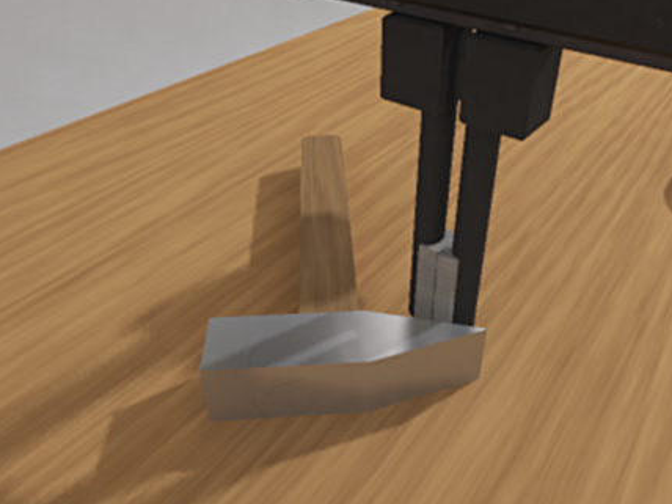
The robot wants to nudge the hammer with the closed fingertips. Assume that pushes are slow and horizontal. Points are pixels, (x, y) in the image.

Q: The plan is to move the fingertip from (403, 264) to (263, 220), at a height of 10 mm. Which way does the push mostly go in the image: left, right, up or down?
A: left

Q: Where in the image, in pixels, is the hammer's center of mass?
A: (322, 345)

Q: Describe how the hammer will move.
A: It slides, and turns counterclockwise by about 30° (seen from above).
